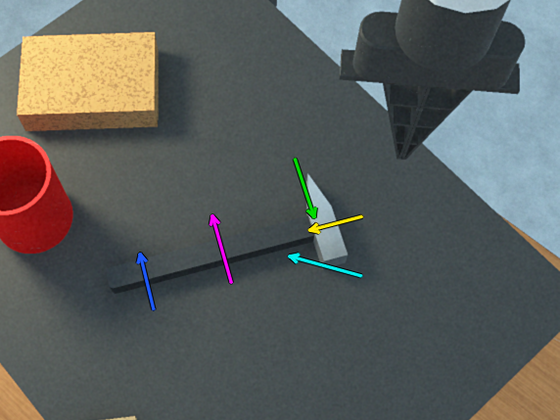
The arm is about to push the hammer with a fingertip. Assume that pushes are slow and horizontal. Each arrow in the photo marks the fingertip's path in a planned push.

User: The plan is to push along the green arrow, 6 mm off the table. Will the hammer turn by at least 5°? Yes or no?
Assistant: Yes
